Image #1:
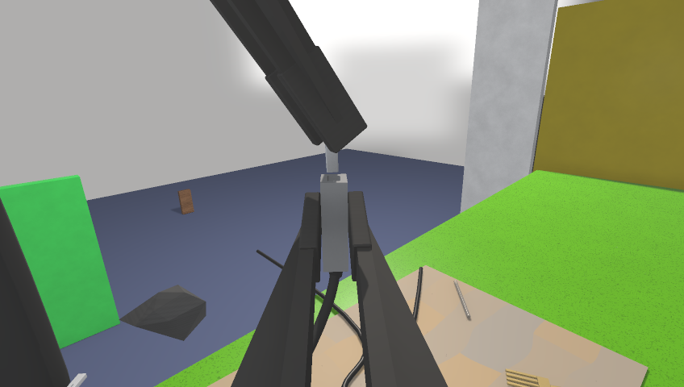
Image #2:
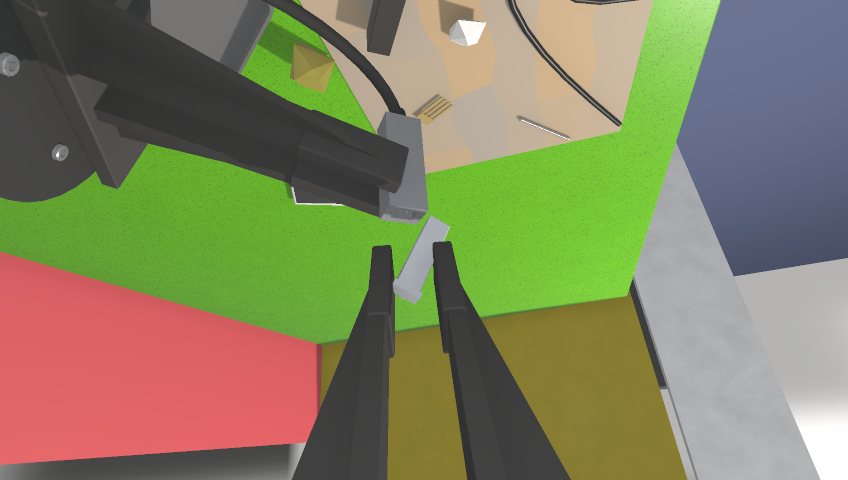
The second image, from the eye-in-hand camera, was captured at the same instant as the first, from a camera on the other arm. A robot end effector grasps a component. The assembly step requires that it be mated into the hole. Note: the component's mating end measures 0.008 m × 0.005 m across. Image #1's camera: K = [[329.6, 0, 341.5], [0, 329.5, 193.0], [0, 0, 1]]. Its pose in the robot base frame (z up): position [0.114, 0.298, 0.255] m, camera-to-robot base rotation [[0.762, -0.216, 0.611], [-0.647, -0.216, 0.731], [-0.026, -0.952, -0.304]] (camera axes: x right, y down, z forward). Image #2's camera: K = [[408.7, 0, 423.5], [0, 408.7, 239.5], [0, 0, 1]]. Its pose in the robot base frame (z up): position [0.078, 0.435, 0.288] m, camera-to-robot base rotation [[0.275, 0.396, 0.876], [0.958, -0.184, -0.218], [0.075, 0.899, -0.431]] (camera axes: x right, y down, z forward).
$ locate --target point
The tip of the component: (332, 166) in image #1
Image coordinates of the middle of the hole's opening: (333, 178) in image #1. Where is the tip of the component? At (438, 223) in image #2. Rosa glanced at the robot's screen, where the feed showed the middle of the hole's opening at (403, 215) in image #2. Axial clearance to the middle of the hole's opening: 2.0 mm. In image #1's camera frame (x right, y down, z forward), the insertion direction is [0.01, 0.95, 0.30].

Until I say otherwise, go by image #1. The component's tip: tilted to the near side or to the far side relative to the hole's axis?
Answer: Far side

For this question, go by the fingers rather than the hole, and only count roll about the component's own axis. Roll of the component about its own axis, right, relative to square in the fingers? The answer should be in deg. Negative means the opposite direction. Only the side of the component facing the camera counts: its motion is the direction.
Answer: -22.3

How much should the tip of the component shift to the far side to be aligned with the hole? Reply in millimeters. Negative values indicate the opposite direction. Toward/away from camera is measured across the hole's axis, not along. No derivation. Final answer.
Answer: -12

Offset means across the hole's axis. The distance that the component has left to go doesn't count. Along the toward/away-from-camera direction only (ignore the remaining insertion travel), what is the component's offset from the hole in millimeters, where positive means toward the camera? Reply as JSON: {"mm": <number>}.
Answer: {"mm": -12}

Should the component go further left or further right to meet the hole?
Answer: right

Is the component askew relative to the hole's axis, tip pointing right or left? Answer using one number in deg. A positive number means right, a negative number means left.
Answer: 0.3
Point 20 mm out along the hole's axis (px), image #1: (332, 128)
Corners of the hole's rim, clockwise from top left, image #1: (327, 175), (340, 175), (340, 180), (327, 181)
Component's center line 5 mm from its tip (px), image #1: (331, 158)
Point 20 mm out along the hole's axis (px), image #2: (406, 270)
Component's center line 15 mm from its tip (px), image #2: (422, 256)
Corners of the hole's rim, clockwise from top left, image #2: (394, 209), (418, 213), (412, 220), (389, 217)
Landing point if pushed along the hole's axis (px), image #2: (437, 218)
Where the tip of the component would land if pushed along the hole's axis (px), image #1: (332, 171)

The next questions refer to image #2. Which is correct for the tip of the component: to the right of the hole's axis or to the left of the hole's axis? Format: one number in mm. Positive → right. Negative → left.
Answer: 12

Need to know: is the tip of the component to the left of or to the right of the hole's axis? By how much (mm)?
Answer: Right, 12 mm

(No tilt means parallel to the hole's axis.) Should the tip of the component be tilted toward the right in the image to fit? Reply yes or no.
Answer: no

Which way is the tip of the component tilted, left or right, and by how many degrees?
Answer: Right, 25.4 degrees

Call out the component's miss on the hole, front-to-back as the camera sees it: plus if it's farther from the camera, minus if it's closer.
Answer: +5 mm

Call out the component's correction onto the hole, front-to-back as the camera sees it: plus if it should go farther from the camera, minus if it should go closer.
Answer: -5 mm
